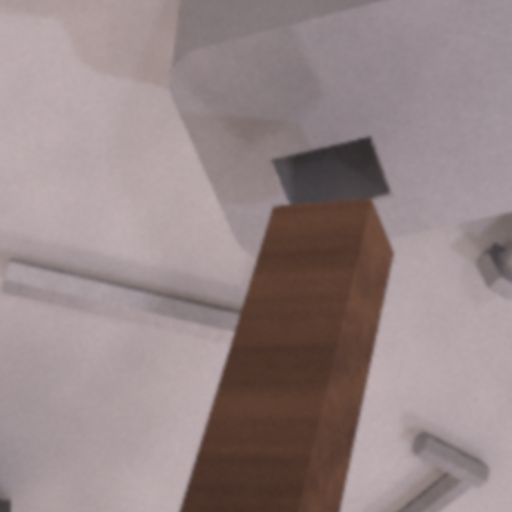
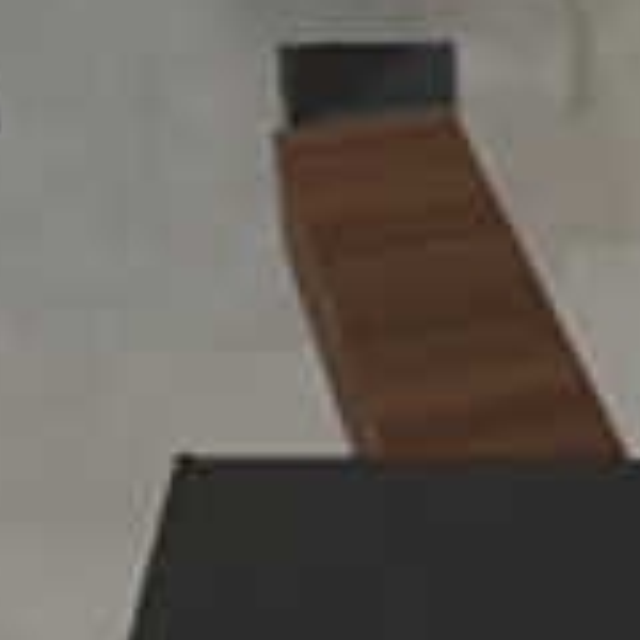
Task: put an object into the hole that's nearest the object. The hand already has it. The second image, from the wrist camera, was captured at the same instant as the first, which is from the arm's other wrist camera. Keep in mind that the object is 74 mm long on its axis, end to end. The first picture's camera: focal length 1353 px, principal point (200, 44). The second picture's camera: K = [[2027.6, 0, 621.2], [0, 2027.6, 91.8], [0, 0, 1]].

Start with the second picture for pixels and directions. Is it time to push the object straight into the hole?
No. Tilt the object's tail end 13 degrees to the left and 4 degrees further from the camera, pivoting on its leading end. Then guide it straight in.
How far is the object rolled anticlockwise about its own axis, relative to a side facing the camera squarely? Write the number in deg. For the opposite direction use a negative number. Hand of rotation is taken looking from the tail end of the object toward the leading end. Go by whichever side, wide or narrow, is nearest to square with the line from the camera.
-16
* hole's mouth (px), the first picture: (331, 178)
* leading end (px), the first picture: (333, 229)
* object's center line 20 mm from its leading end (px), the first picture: (298, 366)
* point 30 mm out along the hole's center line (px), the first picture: (336, 360)
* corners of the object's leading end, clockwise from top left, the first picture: (273, 205), (371, 198), (394, 253), (297, 258)
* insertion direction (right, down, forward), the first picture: [0.06, -0.56, 0.83]
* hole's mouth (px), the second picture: (370, 100)
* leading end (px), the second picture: (365, 174)
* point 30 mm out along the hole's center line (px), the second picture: (359, 365)
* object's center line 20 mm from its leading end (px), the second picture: (434, 340)
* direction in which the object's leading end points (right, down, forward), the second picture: [-0.31, -0.47, 0.82]
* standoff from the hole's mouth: 9.5 mm
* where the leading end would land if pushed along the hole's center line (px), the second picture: (368, 101)
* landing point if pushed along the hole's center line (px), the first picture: (331, 178)
